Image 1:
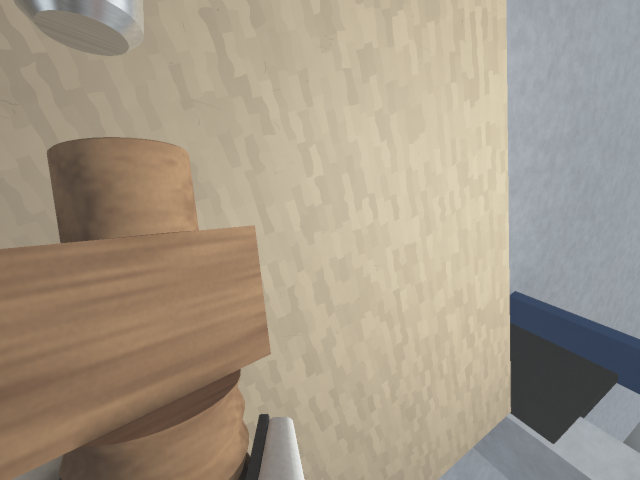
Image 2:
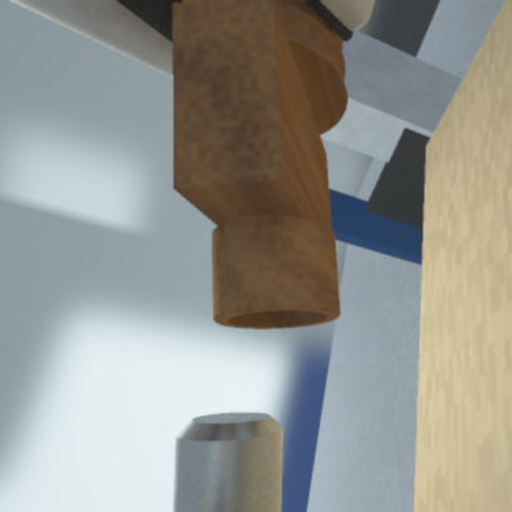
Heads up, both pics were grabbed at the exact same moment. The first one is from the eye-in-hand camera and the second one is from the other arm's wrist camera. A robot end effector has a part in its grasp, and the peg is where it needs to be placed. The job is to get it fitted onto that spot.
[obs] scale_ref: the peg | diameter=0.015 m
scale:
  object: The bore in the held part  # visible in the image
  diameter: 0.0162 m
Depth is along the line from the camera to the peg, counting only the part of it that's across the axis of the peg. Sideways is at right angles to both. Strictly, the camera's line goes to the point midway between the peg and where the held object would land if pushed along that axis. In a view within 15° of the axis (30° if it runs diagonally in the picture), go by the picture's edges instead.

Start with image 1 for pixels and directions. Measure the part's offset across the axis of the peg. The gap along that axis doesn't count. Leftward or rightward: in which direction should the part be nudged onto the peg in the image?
Leftward
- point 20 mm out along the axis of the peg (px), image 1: [88, 174]
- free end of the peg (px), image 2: [232, 417]
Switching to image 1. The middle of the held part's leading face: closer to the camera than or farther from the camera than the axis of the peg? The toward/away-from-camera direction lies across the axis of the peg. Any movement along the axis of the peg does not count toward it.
farther
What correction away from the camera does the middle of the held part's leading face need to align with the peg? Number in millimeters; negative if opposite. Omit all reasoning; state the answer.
-6
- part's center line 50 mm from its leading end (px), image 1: [164, 434]
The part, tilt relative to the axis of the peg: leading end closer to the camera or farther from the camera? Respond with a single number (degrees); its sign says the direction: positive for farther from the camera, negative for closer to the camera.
+4
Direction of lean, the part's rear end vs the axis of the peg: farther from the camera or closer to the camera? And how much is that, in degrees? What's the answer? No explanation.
closer, 4 deg
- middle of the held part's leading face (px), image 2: [279, 319]
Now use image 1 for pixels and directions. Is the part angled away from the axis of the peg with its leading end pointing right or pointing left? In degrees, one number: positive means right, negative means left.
-6
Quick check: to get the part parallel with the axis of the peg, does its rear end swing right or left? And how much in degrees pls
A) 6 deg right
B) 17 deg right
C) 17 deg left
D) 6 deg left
D
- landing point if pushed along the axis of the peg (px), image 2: [277, 411]
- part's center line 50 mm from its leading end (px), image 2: [267, 59]
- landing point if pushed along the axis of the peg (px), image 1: [122, 63]
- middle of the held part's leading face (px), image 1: [124, 154]
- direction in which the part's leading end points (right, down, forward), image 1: [-0.12, -0.99, -0.05]
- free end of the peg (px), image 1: [84, 35]
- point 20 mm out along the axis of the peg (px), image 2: [236, 286]
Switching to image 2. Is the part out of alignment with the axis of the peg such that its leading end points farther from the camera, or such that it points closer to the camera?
closer
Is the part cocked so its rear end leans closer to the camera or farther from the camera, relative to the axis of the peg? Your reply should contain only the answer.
farther
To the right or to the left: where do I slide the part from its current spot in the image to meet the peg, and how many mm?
To the left, 7 mm
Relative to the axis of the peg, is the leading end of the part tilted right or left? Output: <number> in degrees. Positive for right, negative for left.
+3
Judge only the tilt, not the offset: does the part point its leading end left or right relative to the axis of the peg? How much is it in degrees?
right, 3 deg
